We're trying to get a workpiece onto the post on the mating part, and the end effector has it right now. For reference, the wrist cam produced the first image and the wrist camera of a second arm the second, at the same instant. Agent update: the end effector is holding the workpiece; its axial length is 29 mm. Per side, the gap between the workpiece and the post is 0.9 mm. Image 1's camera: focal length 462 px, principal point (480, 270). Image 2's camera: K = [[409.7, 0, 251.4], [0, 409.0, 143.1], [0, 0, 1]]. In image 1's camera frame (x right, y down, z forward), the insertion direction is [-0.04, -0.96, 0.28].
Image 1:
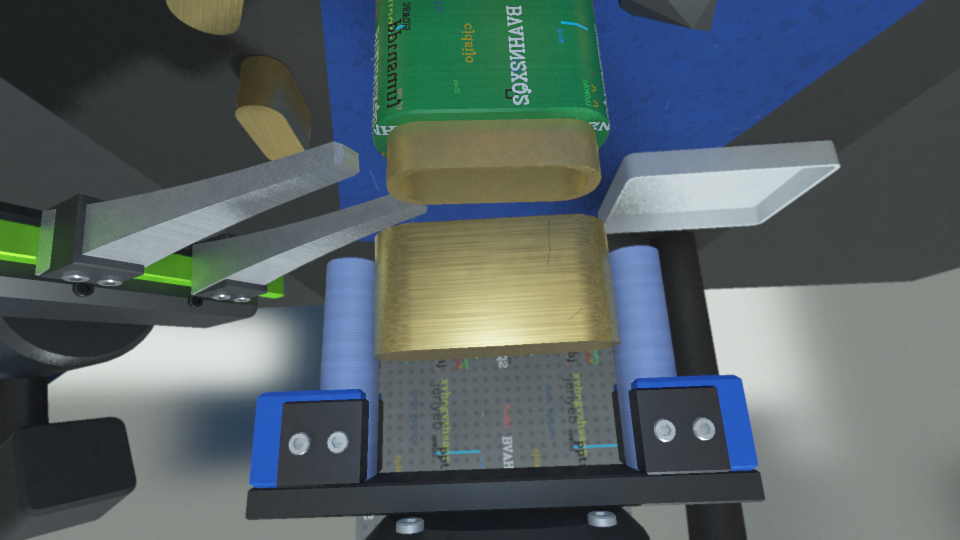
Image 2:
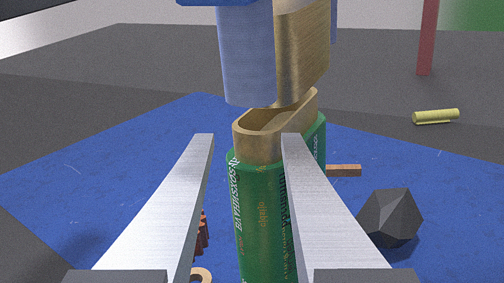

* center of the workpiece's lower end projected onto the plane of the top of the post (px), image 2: (286, 108)
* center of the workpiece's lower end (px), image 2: (285, 80)
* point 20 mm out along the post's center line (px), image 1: (498, 262)
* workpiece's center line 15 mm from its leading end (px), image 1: (493, 293)
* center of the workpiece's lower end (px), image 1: (489, 235)
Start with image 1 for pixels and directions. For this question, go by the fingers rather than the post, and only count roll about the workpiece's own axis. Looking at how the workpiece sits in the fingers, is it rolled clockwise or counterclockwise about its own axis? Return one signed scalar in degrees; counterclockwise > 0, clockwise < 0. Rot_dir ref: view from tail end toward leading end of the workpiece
0
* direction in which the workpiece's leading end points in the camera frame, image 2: [0.07, 0.89, 0.45]
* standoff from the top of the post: 11.5 mm
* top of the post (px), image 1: (494, 186)
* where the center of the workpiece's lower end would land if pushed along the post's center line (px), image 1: (487, 194)
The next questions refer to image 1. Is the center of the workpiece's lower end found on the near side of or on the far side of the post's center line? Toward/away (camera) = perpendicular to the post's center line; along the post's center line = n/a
far side
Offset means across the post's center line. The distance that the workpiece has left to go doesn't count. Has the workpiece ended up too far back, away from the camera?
Yes
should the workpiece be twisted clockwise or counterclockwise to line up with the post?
clockwise
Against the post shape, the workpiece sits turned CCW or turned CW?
CCW
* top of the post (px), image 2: (277, 106)
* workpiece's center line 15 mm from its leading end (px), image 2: (284, 41)
